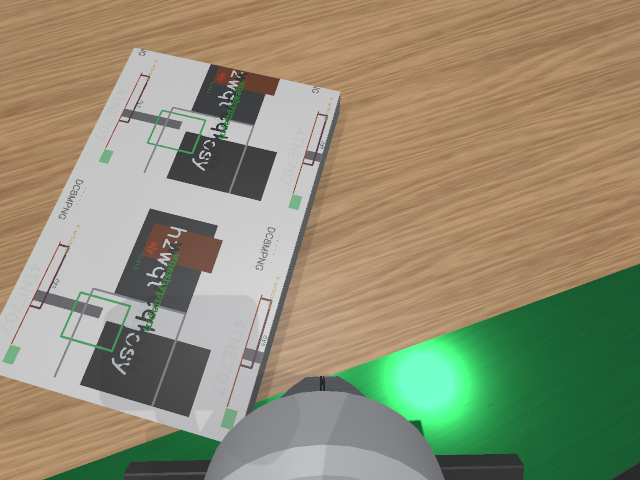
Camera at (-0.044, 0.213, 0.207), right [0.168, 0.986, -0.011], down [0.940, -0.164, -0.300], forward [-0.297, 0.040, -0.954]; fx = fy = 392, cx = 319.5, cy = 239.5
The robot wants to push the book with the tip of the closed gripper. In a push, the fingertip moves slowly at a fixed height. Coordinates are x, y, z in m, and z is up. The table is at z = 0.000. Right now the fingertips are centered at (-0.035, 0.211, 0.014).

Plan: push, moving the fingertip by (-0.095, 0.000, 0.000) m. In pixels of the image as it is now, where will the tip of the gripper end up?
(293, 196)

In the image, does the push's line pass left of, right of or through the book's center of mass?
Right of it

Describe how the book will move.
It slides, and turns counterclockwise by about 10° (seen from above).
